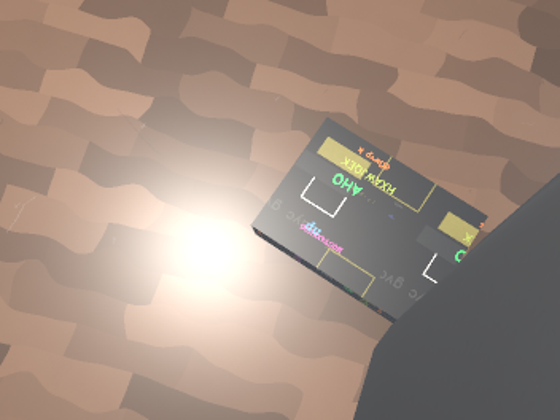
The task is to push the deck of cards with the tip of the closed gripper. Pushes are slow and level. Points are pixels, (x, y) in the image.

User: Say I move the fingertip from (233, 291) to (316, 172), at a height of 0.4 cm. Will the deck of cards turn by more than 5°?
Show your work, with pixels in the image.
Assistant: In the image, it goes mostly up.
The center of mass is at (369, 225).
The push's line passes left of the center of mass.
Pushing up, left of the center of mass, turns it clockwise.
Answer: Yes.
